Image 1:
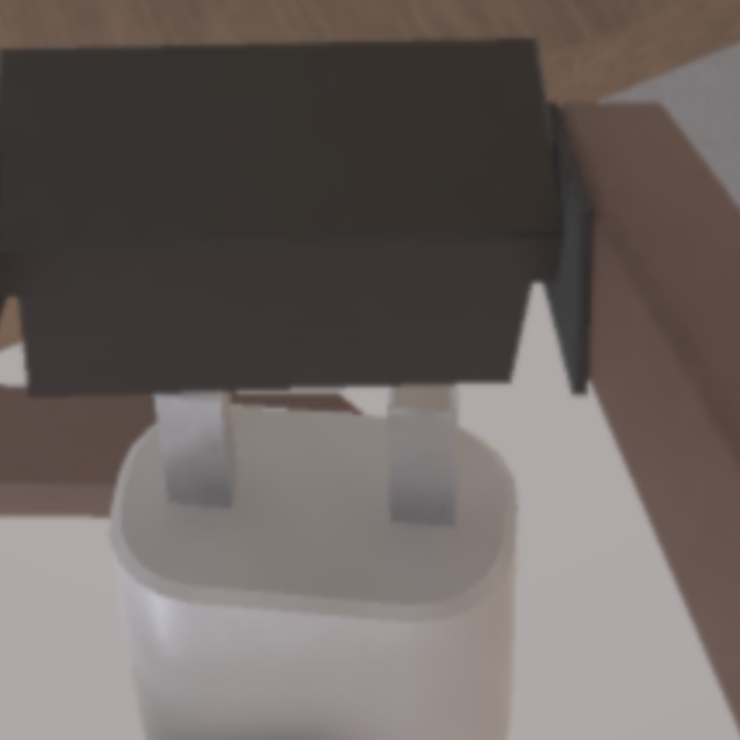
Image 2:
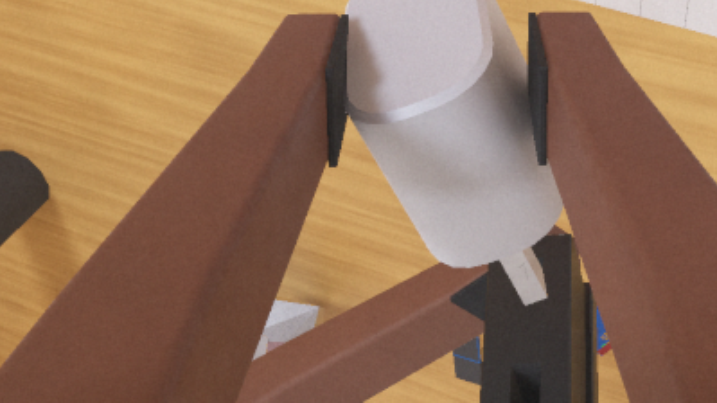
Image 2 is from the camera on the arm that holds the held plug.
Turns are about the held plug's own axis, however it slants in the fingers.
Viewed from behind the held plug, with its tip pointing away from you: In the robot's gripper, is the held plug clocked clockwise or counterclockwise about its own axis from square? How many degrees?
counterclockwise, 4.3°
